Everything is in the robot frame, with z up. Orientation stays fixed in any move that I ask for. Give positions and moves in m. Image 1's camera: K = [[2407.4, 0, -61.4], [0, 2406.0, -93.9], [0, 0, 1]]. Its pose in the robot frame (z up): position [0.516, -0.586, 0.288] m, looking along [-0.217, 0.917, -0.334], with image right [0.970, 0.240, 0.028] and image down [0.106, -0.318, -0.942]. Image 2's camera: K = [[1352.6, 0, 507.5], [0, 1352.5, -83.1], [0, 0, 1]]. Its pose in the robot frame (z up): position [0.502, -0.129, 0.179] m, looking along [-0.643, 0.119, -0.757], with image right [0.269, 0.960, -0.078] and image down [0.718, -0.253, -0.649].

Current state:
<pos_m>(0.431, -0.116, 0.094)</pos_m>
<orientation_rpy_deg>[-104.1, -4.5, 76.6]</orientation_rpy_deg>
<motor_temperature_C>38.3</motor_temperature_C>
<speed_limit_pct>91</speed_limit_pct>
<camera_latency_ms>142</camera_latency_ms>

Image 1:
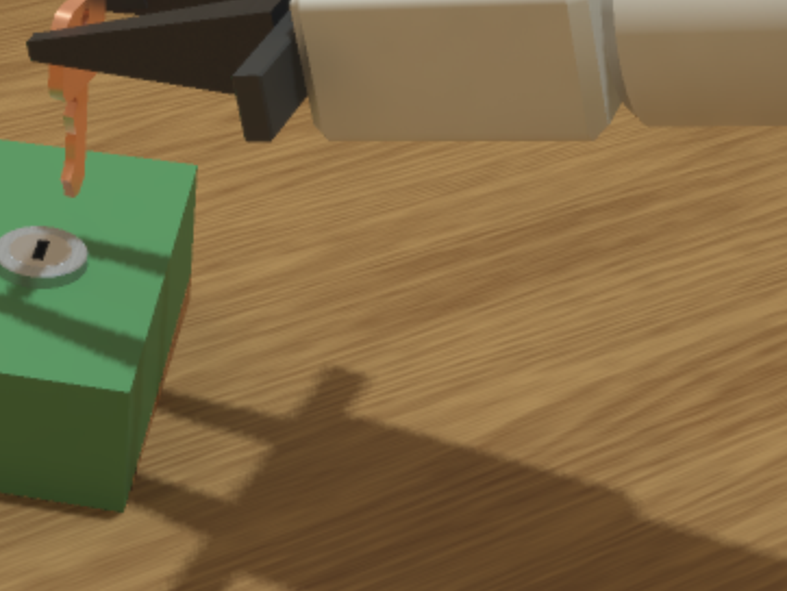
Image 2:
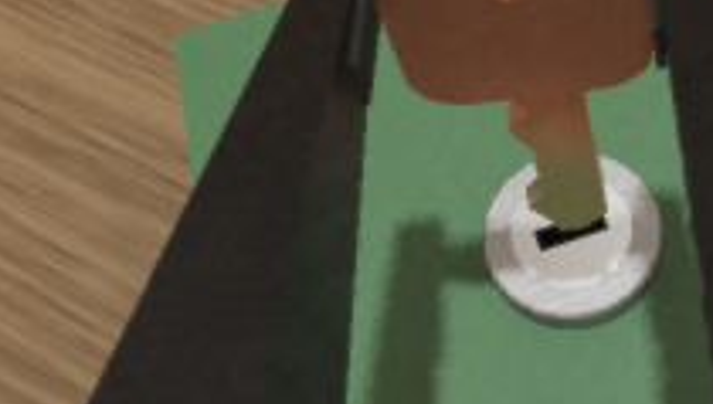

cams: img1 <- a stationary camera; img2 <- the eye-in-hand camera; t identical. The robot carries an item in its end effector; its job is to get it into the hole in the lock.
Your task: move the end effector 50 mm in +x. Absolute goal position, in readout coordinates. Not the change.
(0.481, -0.116, 0.094)
